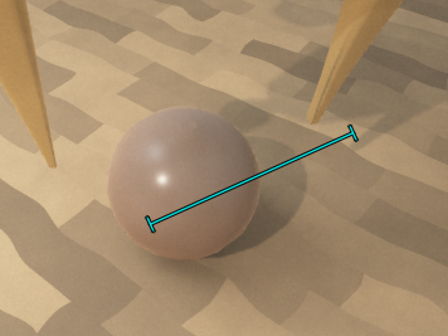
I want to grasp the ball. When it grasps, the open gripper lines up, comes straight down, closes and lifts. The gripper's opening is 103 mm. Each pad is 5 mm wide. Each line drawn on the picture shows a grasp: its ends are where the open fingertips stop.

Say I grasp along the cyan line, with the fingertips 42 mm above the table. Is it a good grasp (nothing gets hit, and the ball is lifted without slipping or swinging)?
No
